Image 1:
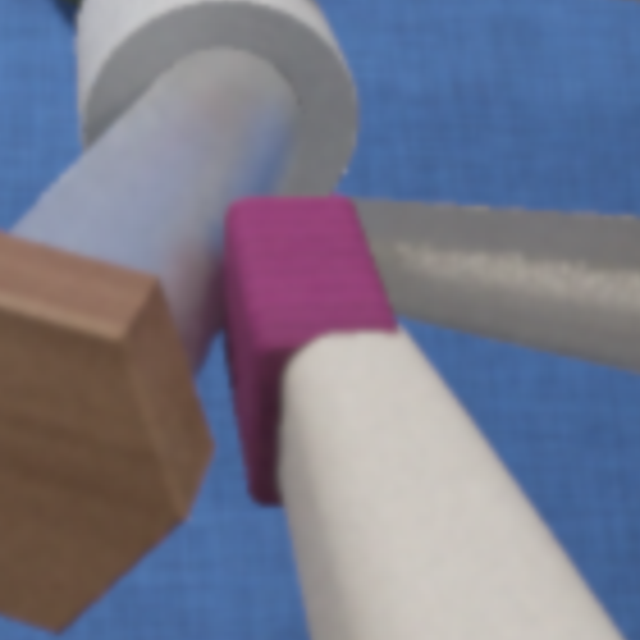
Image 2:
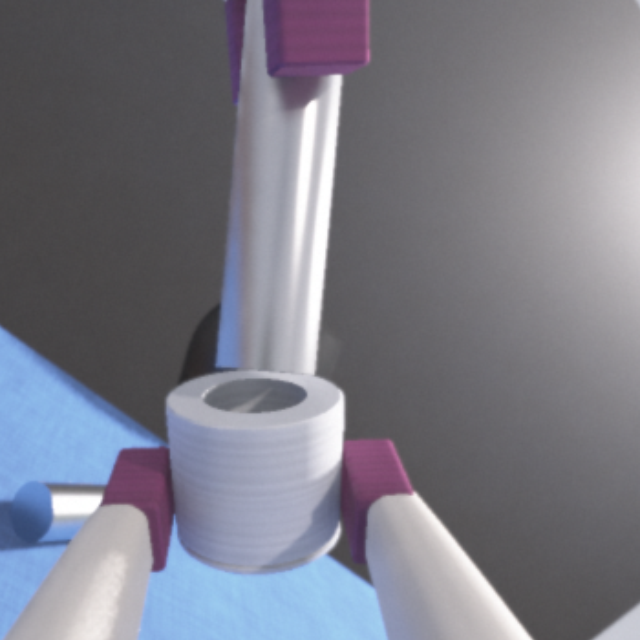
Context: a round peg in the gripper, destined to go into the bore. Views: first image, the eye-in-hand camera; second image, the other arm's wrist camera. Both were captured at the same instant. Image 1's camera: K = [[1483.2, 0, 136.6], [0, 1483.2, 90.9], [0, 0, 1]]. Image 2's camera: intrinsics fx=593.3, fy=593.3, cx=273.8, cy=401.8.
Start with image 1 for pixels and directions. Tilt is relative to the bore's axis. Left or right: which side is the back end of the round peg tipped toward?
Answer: Left
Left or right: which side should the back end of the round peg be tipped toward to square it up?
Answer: Right
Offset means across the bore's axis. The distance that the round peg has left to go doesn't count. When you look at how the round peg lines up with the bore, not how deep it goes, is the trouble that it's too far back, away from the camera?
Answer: No
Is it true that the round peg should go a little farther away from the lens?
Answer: Yes
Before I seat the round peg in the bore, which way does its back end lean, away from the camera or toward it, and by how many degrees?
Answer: Toward the camera, by 14 degrees.
